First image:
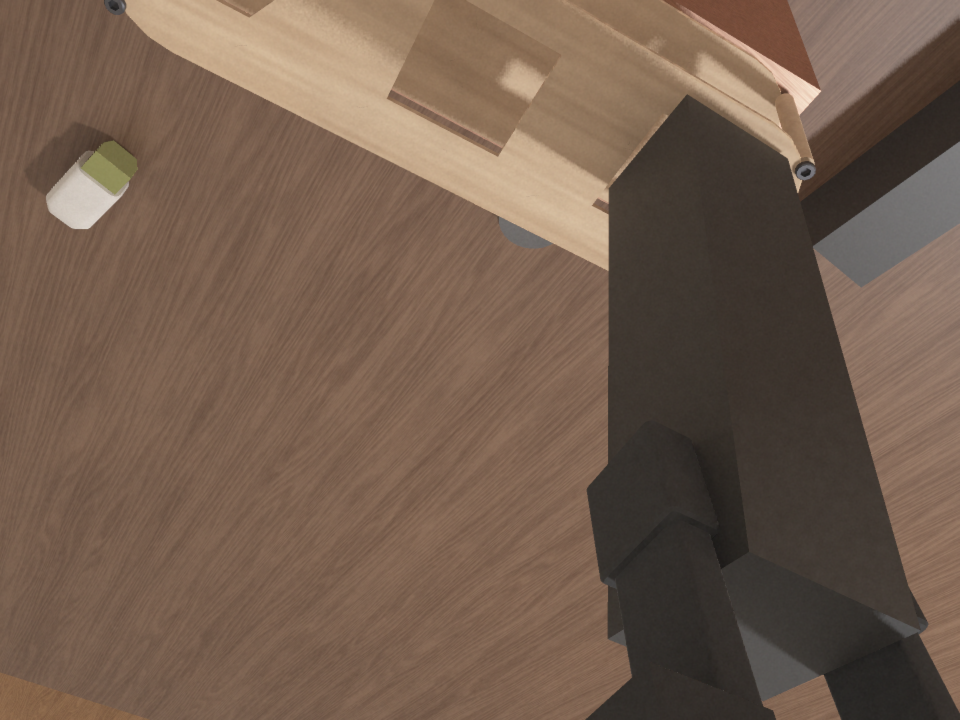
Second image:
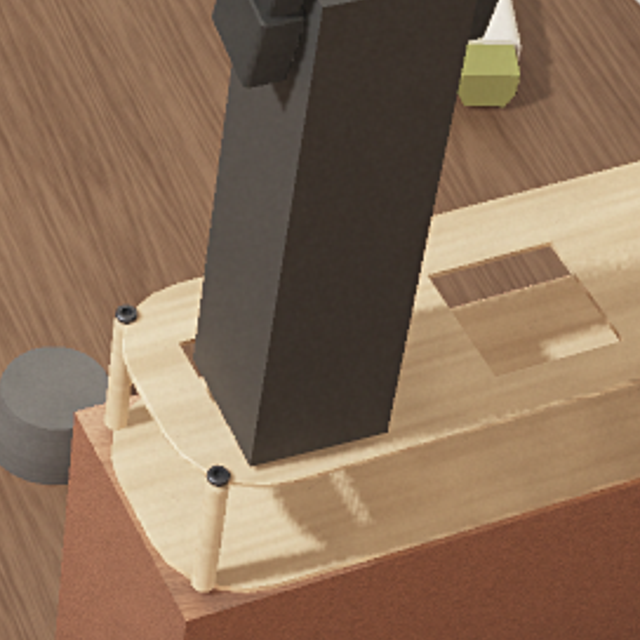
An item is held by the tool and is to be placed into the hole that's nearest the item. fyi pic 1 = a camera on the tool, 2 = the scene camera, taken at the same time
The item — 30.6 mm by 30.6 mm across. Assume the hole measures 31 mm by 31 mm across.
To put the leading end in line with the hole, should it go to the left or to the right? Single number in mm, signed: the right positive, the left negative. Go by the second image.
-3.2

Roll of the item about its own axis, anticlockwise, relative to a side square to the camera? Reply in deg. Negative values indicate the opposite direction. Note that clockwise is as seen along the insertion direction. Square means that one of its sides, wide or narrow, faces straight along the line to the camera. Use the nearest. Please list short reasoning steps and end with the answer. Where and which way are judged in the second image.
Across its leading end, its midline runs from (220, 412) to (356, 378)
Square to the camera, that would run from (215, 382) to (362, 408)
So it's rolled about 31° anticlockwise
Answer: 31

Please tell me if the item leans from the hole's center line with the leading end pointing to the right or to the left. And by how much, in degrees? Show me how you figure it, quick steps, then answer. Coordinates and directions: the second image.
Leading end at (289, 395)
50 mm back along its center line: (317, 225)
If it were straight, that would be at (316, 225)
The difference has a component of 1.1 px to the right
At about 5.17 px/mm, that's 1.1 / 5.17 = 0.2 mm
Its tail end leans asin(0.2 / 50) = 0° that way
Answer: 0°

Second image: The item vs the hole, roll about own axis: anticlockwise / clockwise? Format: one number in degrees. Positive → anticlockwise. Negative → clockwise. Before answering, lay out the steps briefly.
Across its leading end, its midline runs from (220, 412) to (356, 378)
Matched to the hole, that would run from (221, 414) to (355, 376)
So it's rolled about 2° clockwise
Answer: -2

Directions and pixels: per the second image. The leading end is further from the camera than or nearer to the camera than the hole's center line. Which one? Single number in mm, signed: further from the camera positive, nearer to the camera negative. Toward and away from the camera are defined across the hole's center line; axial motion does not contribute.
-6.1
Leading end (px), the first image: (695, 173)
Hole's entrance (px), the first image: (676, 189)
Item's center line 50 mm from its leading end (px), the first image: (713, 305)
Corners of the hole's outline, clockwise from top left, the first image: (663, 112), (766, 171), (688, 256), (591, 205)
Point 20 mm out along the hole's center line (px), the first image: (681, 236)
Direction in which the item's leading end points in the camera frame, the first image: [0.11, -0.70, 0.71]
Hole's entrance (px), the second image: (276, 376)
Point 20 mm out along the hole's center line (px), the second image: (286, 310)
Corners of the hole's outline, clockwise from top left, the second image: (178, 342), (310, 306), (376, 410), (240, 449)
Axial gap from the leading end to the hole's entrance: 1.7 mm
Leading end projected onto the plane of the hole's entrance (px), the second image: (288, 400)
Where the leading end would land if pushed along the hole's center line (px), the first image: (695, 170)
